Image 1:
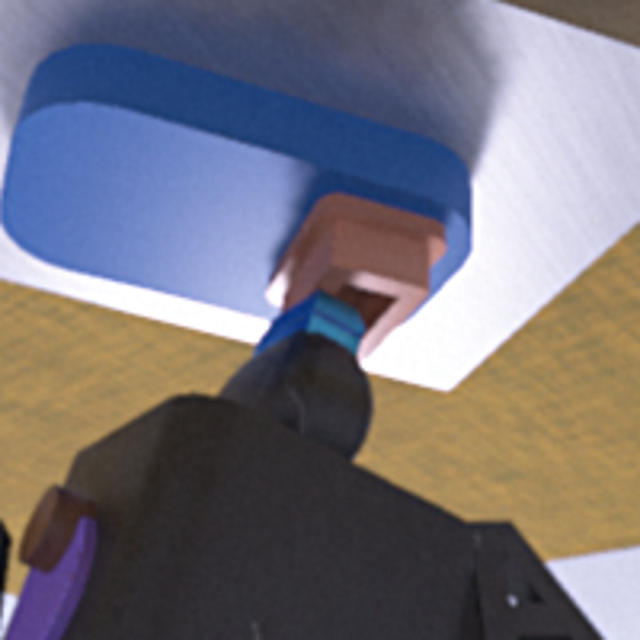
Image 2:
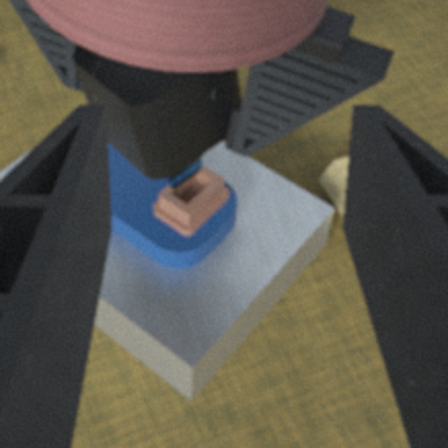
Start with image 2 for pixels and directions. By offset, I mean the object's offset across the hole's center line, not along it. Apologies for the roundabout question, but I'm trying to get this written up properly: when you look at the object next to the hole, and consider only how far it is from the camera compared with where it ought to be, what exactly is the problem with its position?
It's too far from the camera
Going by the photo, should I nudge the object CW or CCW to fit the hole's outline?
Nudge it 12° CCW.
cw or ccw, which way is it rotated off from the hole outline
cw
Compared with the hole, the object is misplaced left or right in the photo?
Left
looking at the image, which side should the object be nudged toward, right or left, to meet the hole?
right
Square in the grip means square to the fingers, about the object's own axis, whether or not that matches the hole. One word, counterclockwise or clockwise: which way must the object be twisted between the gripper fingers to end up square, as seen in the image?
counterclockwise
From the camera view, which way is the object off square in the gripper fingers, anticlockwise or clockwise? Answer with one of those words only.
clockwise
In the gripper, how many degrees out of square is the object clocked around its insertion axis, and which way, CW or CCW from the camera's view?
29° CW
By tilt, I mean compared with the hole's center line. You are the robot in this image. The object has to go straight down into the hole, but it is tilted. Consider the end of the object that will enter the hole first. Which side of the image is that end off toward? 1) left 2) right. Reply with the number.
2
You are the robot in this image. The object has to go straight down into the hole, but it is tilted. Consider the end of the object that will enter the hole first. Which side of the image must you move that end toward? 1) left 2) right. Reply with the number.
1
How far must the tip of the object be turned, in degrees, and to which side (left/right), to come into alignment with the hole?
10 degrees, left
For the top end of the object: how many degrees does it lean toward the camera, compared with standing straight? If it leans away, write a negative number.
-2°
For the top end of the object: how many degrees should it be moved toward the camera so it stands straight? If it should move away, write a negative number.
+2°
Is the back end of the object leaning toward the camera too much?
No
